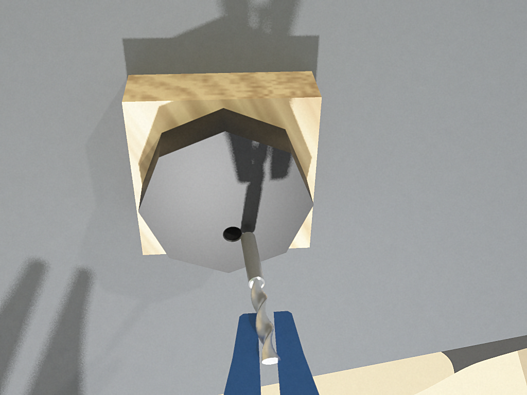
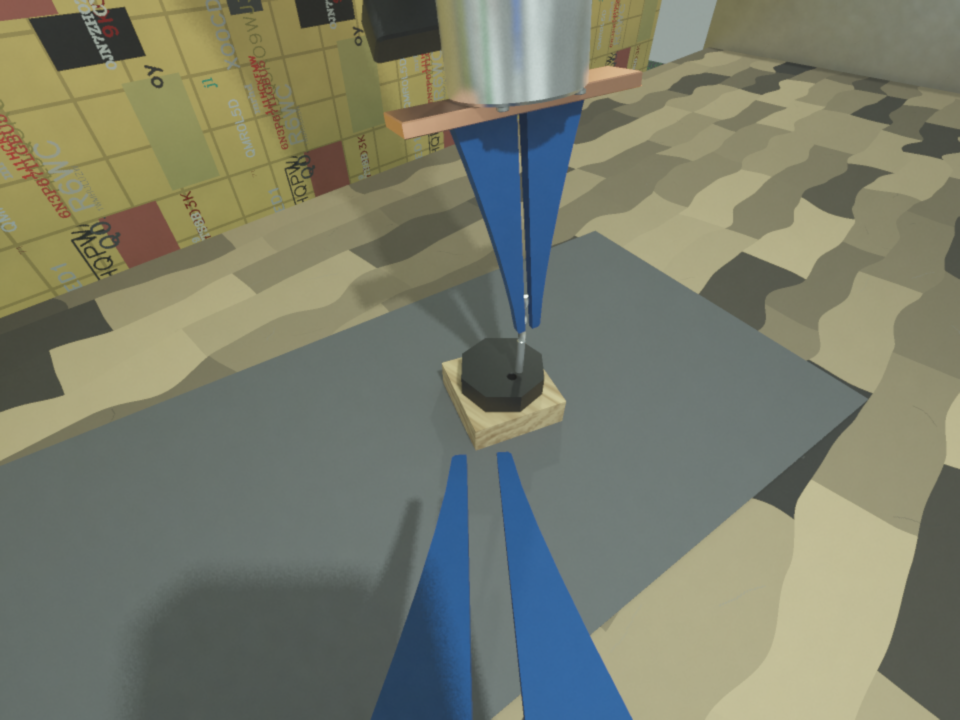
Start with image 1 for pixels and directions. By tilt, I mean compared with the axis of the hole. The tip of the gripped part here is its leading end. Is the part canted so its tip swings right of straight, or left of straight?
Left

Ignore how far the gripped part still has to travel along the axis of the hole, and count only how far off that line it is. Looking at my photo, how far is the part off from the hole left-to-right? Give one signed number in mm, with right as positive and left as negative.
+4.9 mm

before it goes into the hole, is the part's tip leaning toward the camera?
no
